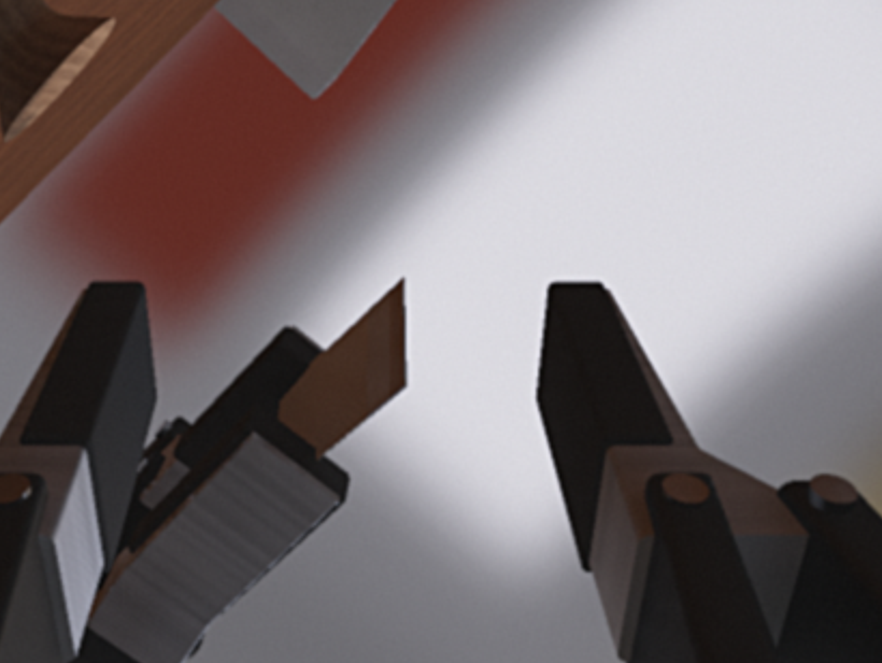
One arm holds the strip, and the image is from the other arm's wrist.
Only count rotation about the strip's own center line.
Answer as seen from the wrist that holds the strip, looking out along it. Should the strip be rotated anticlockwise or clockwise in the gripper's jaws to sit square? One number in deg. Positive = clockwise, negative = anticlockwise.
-15
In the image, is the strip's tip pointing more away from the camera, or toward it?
Toward
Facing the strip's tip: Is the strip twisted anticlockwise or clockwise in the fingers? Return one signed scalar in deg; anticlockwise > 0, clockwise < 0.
15
